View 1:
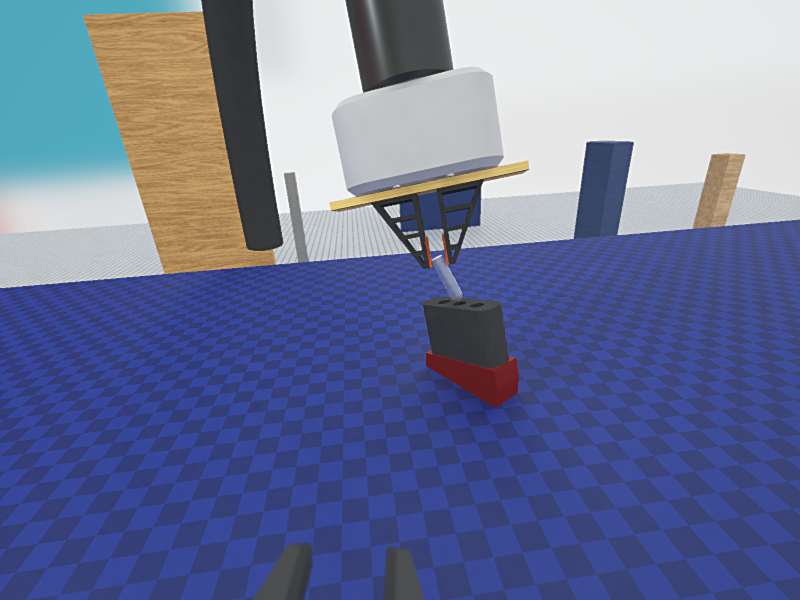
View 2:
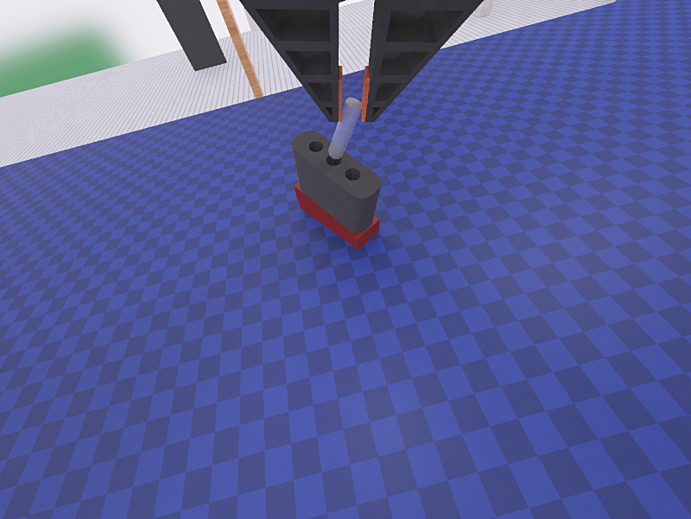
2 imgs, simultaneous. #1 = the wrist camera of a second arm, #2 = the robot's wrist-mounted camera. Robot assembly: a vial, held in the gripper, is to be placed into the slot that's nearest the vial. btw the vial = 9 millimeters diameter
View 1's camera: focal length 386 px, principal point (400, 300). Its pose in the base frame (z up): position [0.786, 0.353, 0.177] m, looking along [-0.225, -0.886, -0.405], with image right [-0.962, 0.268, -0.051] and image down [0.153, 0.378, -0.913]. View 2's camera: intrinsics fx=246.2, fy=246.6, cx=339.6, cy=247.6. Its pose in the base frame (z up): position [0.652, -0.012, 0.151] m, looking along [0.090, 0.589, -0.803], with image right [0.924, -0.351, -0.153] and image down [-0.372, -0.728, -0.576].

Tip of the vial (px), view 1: (458, 300)
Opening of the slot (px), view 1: (459, 303)
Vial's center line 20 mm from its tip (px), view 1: (446, 276)
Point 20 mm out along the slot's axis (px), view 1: (455, 276)
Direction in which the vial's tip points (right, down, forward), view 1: [0.48, 0.85, 0.19]
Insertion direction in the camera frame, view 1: [0.19, 0.95, 0.23]
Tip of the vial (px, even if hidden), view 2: (334, 156)
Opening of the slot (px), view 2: (333, 159)
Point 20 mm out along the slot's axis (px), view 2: (333, 132)
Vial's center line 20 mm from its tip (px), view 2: (344, 129)
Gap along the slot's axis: 0.0024 m
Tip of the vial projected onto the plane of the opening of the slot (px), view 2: (334, 160)
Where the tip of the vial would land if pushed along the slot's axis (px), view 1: (459, 303)
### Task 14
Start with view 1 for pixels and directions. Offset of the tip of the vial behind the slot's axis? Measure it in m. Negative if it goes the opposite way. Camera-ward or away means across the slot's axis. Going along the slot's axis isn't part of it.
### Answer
0.0000
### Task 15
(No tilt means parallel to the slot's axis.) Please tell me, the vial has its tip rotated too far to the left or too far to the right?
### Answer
Too far to the right.
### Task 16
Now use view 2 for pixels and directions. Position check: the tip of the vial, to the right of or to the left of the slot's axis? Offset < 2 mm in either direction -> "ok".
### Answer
ok
